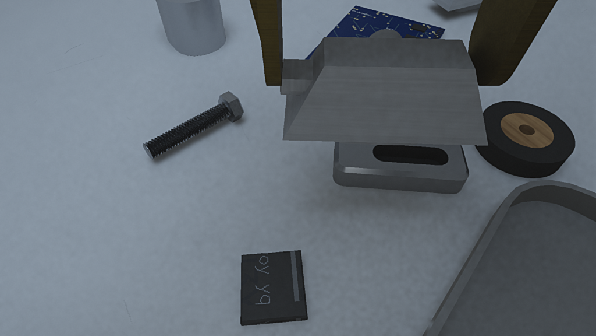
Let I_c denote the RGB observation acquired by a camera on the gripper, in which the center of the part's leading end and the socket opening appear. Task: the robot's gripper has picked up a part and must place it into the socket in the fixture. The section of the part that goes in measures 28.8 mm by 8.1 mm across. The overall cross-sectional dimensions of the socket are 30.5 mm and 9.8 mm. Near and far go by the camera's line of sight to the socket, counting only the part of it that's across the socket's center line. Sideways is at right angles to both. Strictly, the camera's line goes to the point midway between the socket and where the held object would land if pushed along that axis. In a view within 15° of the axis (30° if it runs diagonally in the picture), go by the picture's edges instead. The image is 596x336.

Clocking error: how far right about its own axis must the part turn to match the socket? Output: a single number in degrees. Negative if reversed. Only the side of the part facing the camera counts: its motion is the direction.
-3
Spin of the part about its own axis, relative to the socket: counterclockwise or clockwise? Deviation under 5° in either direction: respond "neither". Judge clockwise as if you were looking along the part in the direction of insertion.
neither
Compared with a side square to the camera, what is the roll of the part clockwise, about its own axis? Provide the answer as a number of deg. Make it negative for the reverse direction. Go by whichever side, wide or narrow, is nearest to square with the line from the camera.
-15
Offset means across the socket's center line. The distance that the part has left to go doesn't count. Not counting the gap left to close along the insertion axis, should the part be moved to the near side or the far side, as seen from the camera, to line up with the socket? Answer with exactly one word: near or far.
far
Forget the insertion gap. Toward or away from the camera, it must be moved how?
Away from the camera
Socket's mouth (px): [410, 154]
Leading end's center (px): [376, 135]
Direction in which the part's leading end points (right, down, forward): [0.00, 0.64, 0.77]
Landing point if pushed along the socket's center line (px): [364, 190]
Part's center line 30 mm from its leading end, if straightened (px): [395, 52]
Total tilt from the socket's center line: 0°
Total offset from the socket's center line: 28 mm
